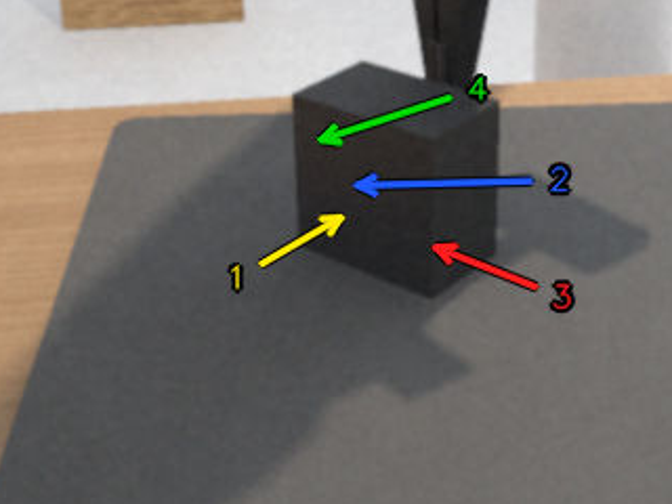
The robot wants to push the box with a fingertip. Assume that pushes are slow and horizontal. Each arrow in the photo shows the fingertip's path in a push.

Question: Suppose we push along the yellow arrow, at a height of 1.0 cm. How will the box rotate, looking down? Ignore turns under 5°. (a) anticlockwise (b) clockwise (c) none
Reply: b
